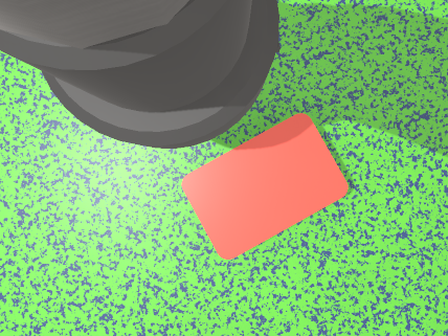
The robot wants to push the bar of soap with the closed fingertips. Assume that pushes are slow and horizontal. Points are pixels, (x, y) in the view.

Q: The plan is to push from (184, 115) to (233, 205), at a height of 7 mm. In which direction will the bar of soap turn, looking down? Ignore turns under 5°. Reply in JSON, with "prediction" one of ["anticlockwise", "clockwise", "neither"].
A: {"prediction": "anticlockwise"}
